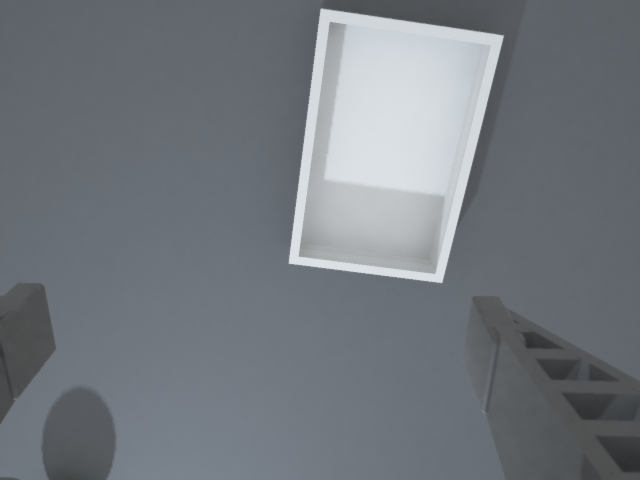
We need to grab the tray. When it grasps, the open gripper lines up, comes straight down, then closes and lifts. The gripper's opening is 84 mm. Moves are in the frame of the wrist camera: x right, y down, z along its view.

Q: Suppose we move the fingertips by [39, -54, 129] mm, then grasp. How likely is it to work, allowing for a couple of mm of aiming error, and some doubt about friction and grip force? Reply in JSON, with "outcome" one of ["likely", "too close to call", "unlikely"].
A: {"outcome": "likely"}

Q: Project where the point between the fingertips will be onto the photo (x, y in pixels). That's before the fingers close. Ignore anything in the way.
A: [381, 154]

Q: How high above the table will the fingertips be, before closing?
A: 9 mm

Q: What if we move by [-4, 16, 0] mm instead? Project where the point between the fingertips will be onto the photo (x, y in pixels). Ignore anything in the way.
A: [241, 400]

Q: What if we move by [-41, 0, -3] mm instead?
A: [47, 325]
